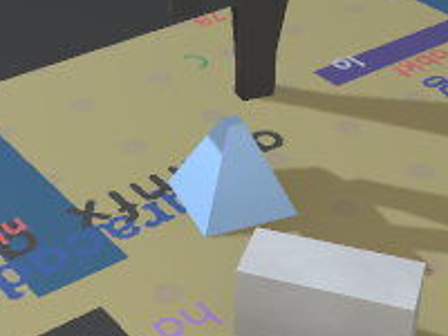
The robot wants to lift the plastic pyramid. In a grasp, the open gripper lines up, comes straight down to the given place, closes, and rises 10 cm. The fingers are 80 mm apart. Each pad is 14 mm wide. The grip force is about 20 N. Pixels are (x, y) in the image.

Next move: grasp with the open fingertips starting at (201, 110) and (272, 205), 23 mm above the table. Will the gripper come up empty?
No.
